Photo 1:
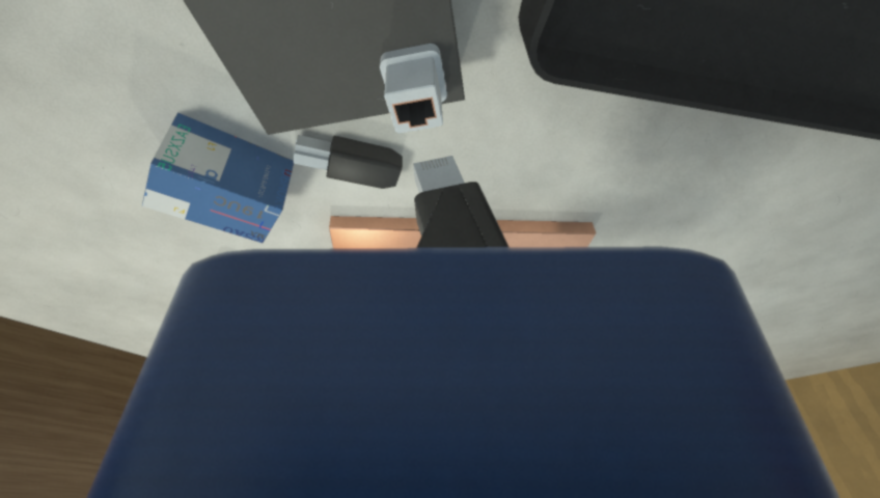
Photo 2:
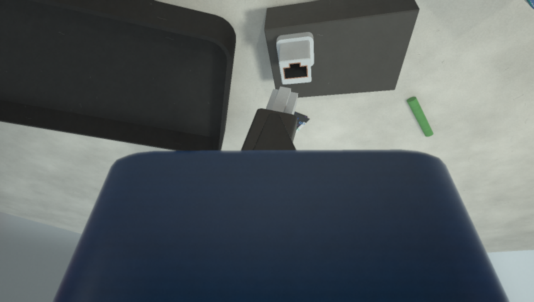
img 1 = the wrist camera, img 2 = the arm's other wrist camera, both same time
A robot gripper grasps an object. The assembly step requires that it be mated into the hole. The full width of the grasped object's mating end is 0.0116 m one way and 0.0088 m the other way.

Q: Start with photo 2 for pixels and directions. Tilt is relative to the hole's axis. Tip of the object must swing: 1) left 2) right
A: 1

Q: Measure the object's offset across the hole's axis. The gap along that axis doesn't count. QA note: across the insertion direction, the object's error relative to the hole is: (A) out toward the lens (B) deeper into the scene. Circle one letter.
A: A

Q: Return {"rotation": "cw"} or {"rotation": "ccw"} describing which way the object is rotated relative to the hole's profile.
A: {"rotation": "cw"}

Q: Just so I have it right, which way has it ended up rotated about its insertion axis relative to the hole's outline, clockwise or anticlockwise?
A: Clockwise

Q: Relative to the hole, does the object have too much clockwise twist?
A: Yes.

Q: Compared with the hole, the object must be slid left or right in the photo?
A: Right

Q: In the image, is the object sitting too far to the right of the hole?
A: No
